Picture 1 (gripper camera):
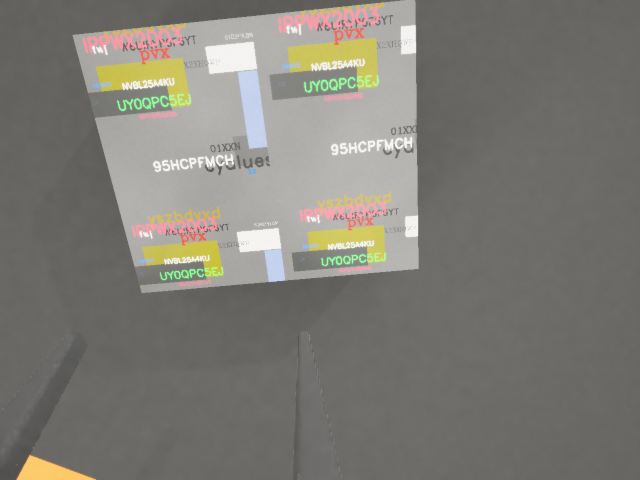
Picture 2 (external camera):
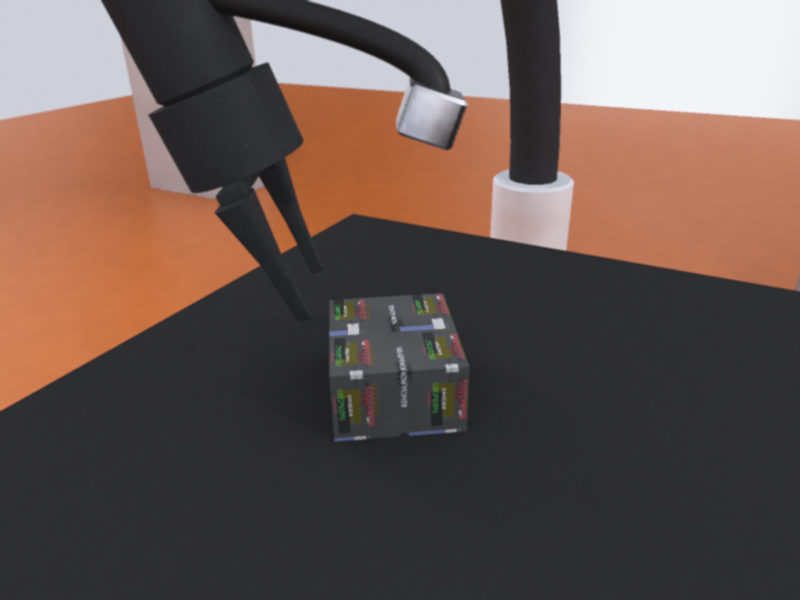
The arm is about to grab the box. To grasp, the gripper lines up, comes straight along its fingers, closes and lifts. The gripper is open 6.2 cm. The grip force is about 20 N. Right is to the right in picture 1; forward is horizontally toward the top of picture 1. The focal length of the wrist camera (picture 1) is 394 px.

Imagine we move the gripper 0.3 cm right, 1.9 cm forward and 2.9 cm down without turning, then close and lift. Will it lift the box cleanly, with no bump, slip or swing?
No

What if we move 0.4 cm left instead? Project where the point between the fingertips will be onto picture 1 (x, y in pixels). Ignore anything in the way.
[178, 338]

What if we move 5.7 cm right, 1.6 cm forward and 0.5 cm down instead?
[389, 281]

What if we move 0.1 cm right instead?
[193, 338]

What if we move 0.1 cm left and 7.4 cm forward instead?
[151, 57]

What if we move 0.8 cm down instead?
[200, 324]

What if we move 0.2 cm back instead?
[192, 344]
